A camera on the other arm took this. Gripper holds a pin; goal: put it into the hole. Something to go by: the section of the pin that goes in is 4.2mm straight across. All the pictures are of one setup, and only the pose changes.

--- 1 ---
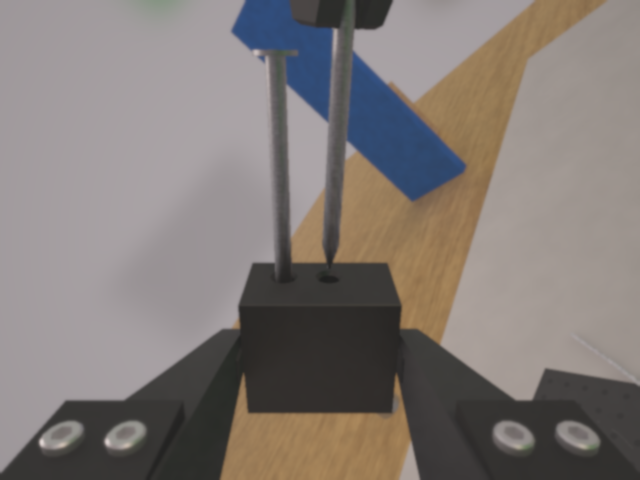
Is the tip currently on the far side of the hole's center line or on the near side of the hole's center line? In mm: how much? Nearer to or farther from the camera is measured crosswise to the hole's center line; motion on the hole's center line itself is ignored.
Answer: Far side, 0.1 mm
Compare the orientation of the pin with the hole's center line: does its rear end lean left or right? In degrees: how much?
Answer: Right, 2.7 degrees
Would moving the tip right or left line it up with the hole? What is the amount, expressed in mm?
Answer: 0.0 mm
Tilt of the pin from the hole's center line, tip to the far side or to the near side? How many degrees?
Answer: Near side, 0.6 degrees

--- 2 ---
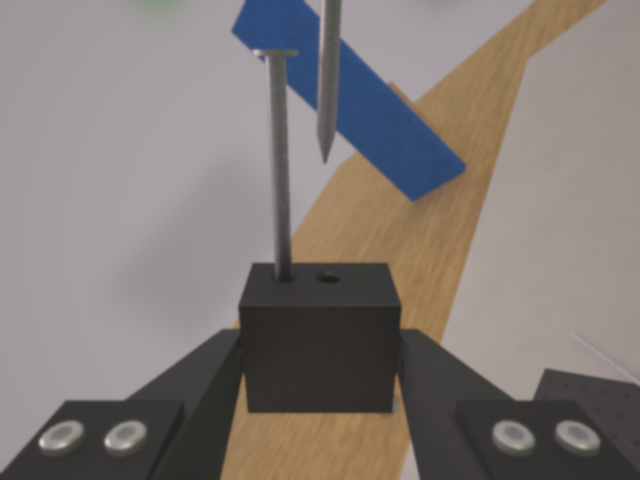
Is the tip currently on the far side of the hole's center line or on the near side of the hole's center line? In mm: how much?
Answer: Far side, 0.3 mm
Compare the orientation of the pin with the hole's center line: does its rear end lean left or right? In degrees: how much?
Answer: Right, 2.0 degrees
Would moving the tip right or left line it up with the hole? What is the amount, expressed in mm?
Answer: Right, 1.2 mm
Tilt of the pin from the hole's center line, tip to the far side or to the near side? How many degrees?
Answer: Near side, 5.0 degrees

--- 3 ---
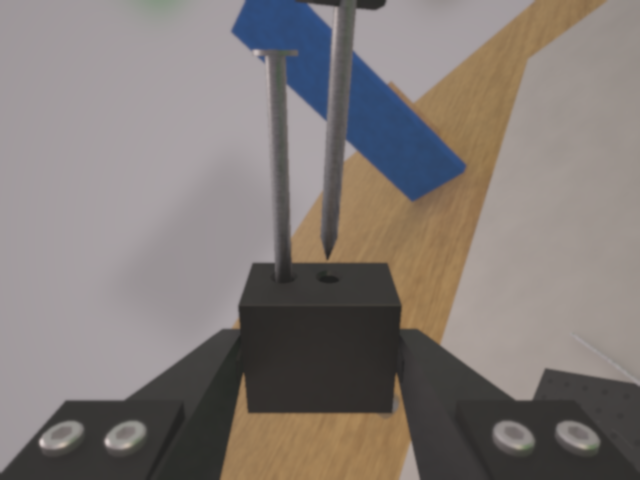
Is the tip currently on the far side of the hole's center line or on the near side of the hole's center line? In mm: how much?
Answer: Near side, 1.1 mm
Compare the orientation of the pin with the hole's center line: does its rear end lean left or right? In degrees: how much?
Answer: Right, 3.0 degrees
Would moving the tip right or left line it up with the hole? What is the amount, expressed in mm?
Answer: Right, 0.4 mm
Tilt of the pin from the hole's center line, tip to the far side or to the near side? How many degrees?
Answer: Far side, 3.9 degrees

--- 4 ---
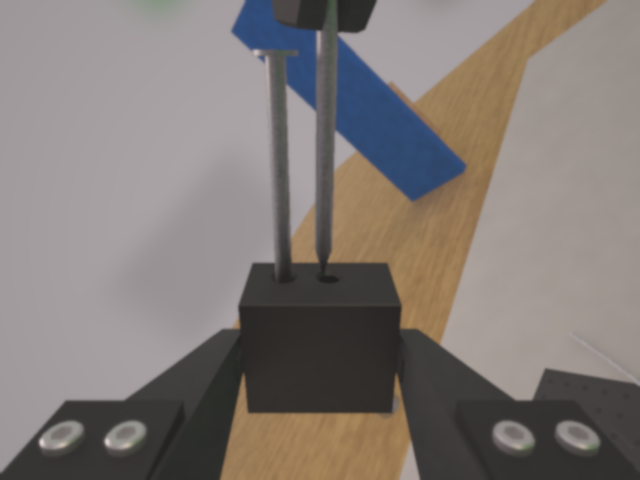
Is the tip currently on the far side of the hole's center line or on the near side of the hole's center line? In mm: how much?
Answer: Near side, 0.9 mm
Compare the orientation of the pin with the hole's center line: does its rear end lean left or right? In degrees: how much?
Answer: Right, 0.7 degrees
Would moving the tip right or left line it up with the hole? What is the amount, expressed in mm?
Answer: Right, 1.5 mm
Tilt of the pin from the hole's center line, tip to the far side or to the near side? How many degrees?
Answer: Near side, 0.6 degrees

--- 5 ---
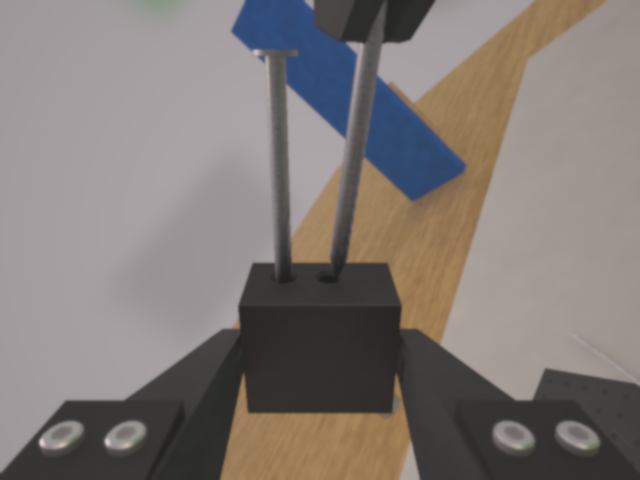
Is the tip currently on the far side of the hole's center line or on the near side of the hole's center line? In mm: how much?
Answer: Near side, 1.7 mm
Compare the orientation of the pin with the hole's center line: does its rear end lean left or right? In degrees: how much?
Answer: Right, 5.9 degrees
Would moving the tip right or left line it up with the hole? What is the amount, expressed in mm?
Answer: Left, 1.6 mm
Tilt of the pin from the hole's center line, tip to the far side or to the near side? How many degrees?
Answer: Far side, 8.3 degrees

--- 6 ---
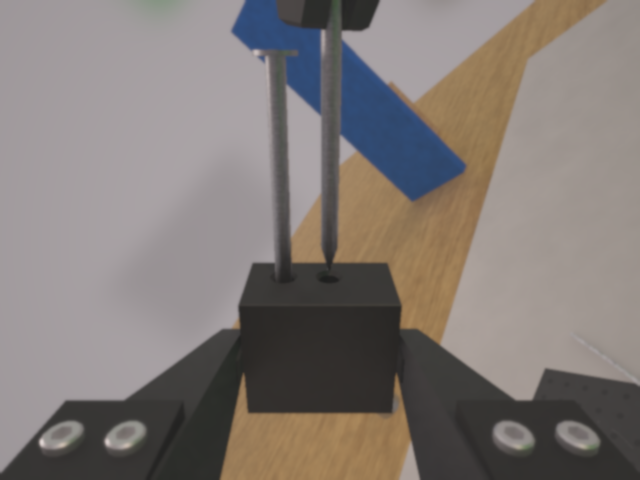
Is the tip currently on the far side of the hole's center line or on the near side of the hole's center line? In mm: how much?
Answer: 0.0 mm
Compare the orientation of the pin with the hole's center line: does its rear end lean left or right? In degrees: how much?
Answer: 0.0 degrees
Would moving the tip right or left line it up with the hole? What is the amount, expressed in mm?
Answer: 0.0 mm
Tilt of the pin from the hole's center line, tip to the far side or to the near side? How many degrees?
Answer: 0.0 degrees

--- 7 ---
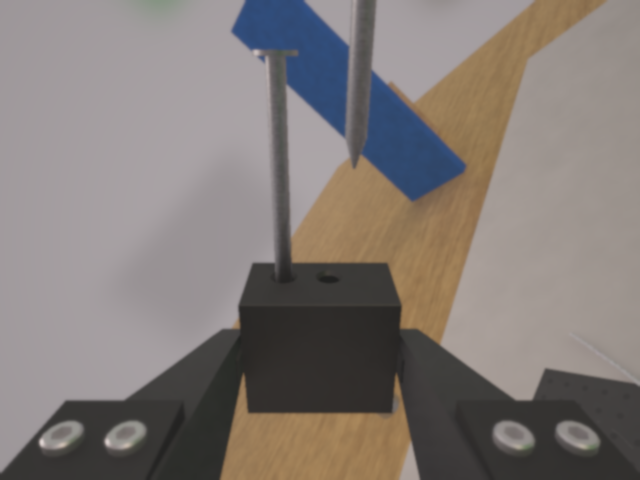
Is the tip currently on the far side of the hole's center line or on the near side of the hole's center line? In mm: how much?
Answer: Near side, 8.5 mm
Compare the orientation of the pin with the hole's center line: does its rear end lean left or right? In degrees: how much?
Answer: Right, 1.2 degrees
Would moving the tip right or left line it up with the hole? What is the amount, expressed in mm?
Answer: Left, 5.1 mm
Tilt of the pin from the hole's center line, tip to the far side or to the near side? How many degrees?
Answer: Far side, 7.0 degrees

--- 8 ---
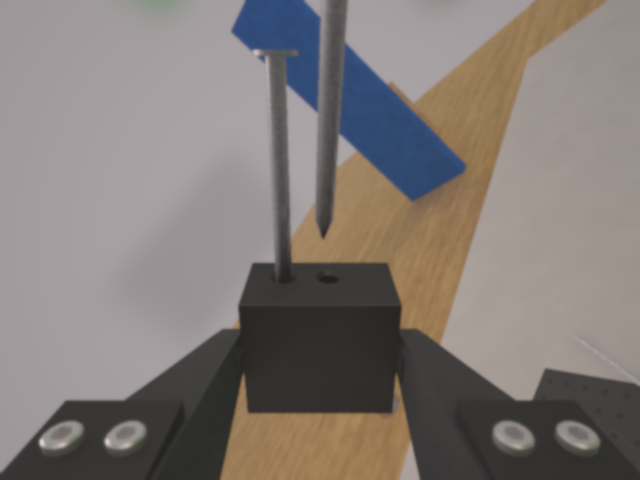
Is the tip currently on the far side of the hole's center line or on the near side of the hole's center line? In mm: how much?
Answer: Near side, 1.3 mm
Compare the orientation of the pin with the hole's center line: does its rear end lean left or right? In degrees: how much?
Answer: Right, 2.0 degrees
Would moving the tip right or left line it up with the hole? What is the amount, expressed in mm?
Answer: Right, 1.5 mm
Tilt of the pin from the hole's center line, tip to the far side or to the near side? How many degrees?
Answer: Far side, 19.2 degrees
